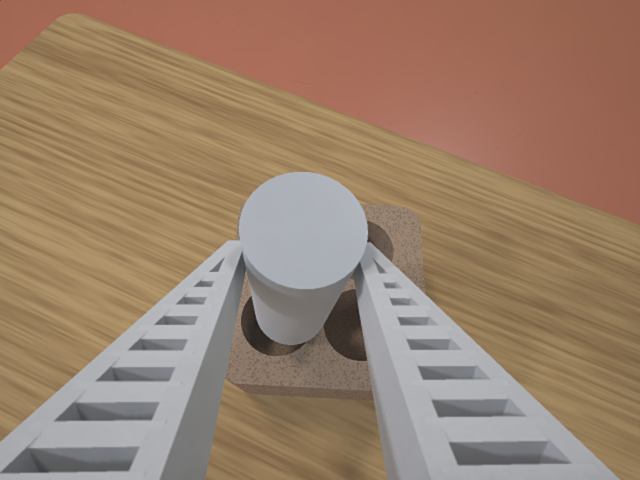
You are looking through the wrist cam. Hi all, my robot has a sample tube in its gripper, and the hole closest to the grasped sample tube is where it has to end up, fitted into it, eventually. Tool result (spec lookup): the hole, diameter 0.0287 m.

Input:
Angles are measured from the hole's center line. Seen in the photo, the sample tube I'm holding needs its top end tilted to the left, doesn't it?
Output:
Yes
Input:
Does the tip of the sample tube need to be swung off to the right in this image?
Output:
Yes.
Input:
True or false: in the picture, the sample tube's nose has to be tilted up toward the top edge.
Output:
False
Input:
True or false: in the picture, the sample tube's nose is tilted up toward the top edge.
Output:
True
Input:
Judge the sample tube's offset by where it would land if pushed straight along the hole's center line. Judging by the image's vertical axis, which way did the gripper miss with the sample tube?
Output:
Up
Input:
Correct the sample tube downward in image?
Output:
Yes
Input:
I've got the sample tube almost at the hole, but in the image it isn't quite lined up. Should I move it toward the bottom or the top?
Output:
bottom
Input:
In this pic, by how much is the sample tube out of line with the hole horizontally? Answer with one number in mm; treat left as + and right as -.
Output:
-5.3 mm
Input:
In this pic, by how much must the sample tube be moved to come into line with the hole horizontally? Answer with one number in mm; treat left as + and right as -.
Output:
+5.3 mm
